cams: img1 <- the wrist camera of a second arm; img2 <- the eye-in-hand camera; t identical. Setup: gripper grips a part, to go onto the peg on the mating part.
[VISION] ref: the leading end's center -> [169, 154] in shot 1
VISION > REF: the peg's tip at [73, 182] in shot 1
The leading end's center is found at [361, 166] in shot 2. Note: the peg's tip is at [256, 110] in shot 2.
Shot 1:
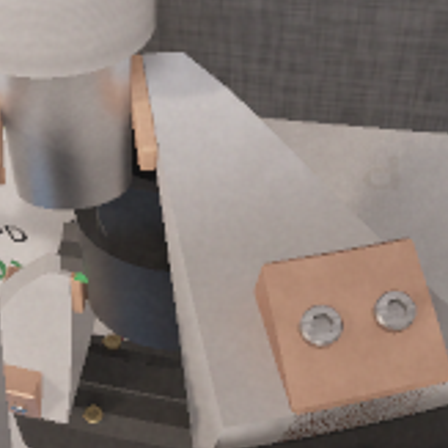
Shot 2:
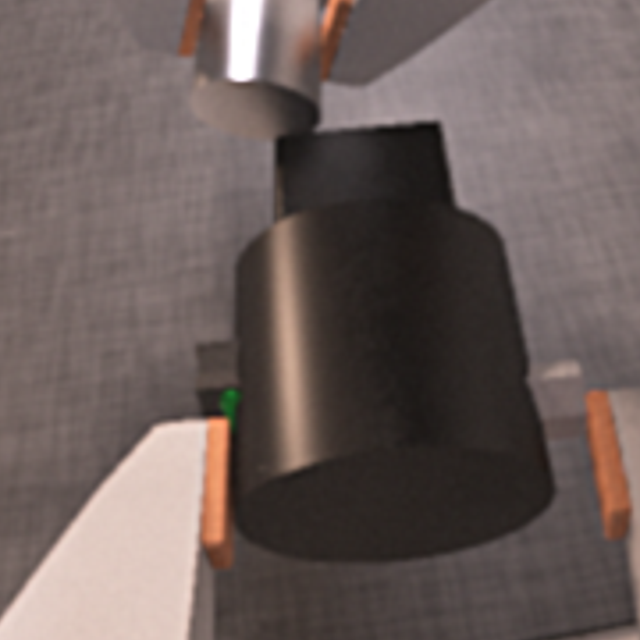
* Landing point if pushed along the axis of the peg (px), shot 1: [169, 146]
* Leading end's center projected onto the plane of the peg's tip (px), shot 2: [360, 156]
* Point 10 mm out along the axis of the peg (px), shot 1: [77, 214]
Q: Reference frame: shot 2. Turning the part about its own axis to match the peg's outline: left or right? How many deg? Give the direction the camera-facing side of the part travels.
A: 19° right
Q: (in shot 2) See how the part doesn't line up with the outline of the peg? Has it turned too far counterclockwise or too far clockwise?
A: counterclockwise
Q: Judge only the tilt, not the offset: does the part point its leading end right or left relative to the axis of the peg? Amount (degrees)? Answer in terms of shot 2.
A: 1° left
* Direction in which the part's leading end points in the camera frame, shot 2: [-0.10, -0.73, 0.68]
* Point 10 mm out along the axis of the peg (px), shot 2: [253, 156]
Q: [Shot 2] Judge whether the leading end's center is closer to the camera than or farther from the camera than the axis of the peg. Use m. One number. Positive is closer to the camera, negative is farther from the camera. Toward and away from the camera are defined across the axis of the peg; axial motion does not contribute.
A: -0.0086
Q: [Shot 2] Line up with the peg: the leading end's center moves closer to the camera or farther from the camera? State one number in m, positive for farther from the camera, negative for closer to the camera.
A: -0.0086
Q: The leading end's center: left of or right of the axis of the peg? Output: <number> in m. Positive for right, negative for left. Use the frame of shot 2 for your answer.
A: +0.0145
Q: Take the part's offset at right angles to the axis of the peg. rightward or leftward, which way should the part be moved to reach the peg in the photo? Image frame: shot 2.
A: leftward
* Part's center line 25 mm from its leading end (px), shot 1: [168, 229]
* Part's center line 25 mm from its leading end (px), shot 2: [373, 297]
